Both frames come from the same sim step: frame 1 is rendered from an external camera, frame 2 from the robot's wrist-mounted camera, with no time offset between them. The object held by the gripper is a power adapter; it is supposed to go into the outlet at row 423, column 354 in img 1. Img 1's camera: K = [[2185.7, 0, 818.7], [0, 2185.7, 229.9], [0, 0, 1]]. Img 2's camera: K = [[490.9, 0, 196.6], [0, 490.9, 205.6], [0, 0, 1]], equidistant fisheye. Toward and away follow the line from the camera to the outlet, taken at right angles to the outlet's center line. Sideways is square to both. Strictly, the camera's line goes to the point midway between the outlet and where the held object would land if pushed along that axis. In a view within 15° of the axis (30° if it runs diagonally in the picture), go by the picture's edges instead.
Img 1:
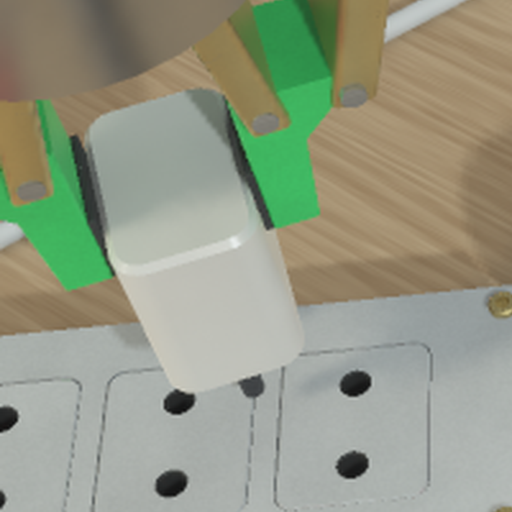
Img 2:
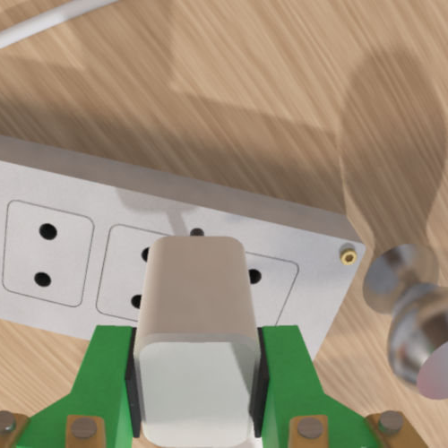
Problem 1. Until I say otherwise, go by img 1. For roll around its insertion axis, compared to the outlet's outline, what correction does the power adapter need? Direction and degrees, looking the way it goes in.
Clockwise 14°

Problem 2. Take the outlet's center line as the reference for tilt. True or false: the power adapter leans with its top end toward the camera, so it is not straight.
True

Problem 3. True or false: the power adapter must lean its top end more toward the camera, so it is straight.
False

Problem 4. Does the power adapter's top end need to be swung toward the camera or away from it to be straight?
The top end needs to be swung away from the camera.

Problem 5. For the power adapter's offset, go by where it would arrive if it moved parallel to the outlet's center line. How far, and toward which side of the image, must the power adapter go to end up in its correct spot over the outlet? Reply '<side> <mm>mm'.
right 14.5mm

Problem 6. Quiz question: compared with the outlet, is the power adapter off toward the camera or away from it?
Away from it
